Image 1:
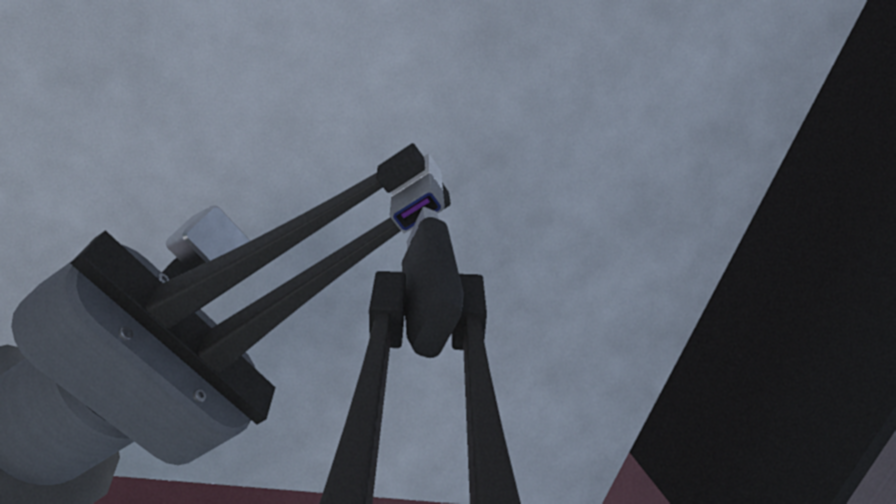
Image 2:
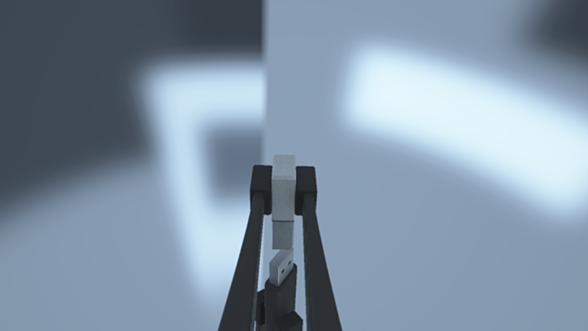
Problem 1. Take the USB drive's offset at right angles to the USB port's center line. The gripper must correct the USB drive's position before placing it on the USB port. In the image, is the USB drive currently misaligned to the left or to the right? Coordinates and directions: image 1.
To the right
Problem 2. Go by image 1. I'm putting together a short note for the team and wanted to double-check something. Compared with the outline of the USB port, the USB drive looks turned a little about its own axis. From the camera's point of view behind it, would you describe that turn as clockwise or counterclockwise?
Counterclockwise
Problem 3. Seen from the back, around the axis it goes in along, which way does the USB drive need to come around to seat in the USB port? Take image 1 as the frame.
Clockwise
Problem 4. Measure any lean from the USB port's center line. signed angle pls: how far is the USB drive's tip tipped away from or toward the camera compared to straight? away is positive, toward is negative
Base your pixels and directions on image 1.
+2°
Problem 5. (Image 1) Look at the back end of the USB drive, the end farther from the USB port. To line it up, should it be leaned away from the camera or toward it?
Away
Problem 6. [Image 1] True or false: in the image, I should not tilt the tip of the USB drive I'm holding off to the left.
True
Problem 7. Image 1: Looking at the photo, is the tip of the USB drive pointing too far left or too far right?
It's pointing too far left.
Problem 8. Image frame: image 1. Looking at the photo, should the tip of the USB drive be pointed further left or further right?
It should be pointed further right.
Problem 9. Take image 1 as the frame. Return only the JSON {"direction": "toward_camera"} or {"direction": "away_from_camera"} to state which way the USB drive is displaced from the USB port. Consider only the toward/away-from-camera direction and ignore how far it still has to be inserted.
{"direction": "toward_camera"}
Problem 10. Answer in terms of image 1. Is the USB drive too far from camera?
No
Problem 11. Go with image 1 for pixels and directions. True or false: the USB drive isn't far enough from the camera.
True
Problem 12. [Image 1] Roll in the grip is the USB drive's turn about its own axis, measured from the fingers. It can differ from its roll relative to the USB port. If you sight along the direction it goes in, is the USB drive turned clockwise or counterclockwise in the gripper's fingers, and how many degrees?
Clockwise, 23 degrees
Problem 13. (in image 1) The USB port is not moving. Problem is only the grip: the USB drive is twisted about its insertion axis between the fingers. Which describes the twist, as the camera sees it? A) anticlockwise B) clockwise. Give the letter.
B
